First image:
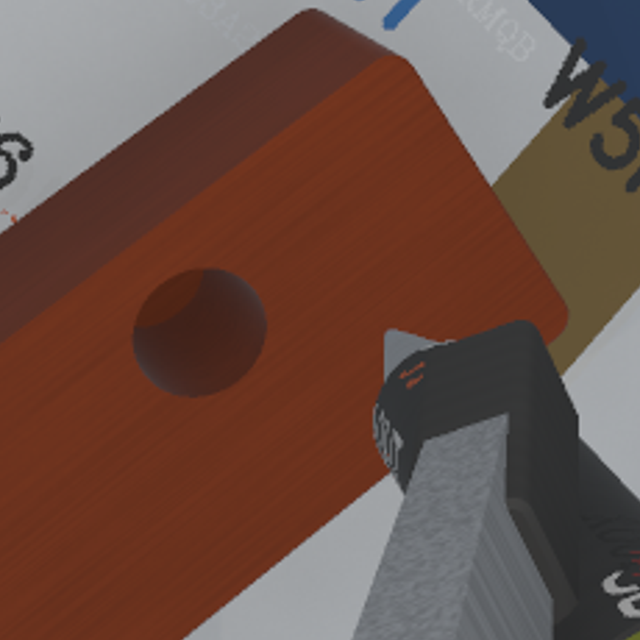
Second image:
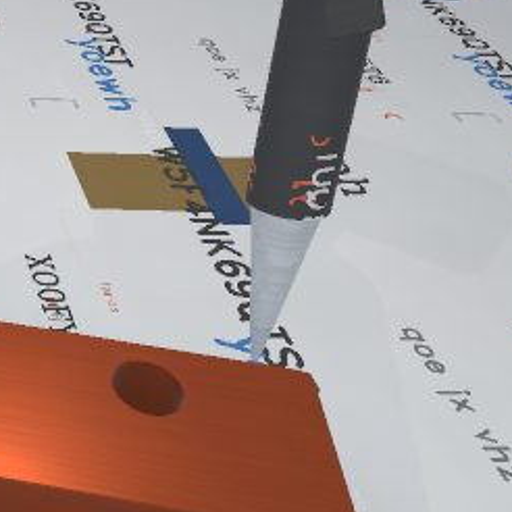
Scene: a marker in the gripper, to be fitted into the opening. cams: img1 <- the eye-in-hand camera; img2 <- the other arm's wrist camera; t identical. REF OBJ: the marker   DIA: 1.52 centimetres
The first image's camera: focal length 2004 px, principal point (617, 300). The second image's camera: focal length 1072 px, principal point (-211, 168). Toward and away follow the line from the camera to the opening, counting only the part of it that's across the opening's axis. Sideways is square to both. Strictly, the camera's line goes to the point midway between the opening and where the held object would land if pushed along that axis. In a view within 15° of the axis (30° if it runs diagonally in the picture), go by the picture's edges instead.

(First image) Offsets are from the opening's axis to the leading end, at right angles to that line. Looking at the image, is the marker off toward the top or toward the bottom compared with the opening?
It's off toward the top of the image.
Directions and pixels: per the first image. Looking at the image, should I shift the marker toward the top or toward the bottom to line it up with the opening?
Shift it toward the bottom of the image.
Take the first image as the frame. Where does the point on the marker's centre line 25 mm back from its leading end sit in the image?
(432, 391)
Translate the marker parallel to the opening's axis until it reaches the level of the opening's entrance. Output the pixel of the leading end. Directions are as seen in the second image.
(225, 419)
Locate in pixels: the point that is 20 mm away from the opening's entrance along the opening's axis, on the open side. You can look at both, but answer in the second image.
(174, 323)
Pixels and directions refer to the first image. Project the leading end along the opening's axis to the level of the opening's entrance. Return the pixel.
(333, 284)
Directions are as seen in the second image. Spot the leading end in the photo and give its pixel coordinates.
(254, 359)
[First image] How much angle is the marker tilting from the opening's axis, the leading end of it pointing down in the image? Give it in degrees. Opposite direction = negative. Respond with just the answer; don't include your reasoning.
8.1
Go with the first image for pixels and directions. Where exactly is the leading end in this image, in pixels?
(391, 335)
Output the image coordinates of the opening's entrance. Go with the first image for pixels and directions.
(200, 333)
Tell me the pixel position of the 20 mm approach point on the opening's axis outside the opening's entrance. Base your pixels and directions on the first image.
(254, 394)
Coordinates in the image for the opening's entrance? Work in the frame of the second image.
(147, 387)
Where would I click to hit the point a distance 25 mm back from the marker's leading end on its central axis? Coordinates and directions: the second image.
(277, 250)
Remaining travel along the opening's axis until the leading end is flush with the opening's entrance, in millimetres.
19 mm
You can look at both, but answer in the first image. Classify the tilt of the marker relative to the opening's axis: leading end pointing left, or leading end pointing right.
Right
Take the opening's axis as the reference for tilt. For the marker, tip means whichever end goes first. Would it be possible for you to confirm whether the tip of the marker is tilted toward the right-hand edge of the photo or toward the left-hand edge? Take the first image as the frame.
It is tilted toward the right-hand edge.
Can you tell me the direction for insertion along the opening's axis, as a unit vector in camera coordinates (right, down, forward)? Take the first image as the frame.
[-0.46, -0.31, 0.83]
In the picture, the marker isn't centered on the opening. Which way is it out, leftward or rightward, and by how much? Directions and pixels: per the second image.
Rightward, 17 mm
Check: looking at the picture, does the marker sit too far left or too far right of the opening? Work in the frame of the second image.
Too far right
